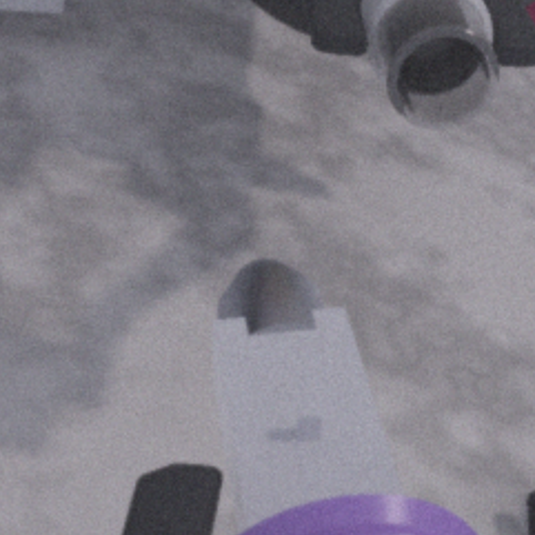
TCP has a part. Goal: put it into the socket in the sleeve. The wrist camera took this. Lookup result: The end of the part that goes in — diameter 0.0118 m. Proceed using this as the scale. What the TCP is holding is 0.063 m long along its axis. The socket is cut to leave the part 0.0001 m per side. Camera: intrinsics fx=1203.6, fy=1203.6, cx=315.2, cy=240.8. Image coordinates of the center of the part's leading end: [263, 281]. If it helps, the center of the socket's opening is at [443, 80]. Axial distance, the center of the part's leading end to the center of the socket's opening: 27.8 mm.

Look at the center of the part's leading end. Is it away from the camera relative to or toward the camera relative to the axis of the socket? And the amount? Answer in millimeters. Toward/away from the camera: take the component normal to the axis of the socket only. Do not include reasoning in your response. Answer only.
7.2 mm away
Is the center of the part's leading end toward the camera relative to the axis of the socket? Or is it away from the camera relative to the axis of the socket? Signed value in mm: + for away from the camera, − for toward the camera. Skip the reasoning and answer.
7.2
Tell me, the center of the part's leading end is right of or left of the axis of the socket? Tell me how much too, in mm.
26.0 mm left
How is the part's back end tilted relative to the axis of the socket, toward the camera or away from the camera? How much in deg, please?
6 degrees away
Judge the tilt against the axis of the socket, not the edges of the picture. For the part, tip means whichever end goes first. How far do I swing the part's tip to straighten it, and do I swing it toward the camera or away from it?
6°, away from the camera
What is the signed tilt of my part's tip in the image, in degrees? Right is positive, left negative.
-6°
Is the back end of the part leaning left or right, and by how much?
Right, 6°
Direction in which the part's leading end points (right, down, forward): [-0.18, -0.59, 0.79]
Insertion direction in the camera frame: [-0.06, -0.53, 0.85]
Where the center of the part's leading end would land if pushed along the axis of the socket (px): [258, 165]
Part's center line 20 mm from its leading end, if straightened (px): [267, 393]
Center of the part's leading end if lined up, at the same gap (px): [481, 185]
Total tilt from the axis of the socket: 8 degrees
